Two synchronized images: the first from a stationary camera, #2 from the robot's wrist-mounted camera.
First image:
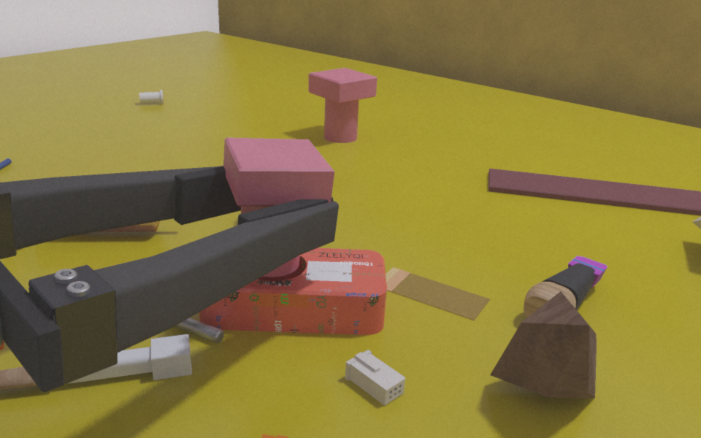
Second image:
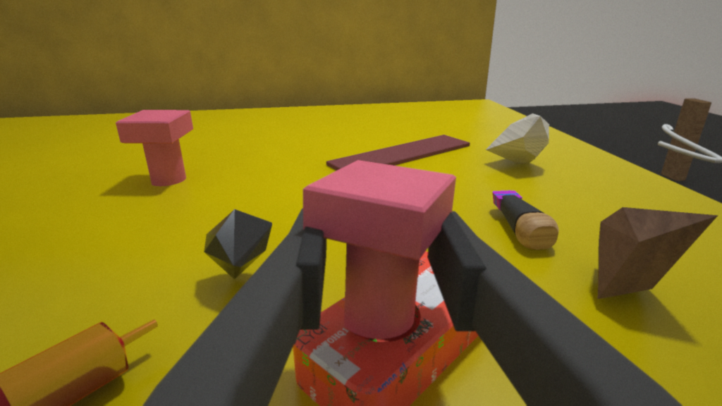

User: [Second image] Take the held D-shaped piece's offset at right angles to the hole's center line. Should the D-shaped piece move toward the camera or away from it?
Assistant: away
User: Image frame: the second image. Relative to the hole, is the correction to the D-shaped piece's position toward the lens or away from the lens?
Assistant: Away from the lens
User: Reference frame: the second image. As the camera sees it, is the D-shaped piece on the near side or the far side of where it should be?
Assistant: the near side
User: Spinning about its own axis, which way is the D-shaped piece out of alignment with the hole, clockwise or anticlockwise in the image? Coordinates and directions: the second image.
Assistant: It's out anticlockwise.
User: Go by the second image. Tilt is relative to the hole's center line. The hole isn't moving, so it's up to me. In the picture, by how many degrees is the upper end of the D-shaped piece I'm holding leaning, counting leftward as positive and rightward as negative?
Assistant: -2°
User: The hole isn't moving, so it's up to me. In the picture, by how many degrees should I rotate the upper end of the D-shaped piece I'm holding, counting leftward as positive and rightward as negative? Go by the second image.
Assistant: 2°
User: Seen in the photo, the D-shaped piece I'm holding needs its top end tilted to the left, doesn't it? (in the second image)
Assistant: Yes
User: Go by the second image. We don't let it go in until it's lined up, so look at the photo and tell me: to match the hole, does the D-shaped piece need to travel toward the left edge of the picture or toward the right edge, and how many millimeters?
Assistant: Toward the right edge, 2 mm
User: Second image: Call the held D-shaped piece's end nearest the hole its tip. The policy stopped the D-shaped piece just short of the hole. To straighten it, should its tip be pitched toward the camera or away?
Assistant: Its tip should be pitched away from the camera.
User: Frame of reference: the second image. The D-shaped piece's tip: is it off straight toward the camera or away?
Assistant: Toward, by 5°.
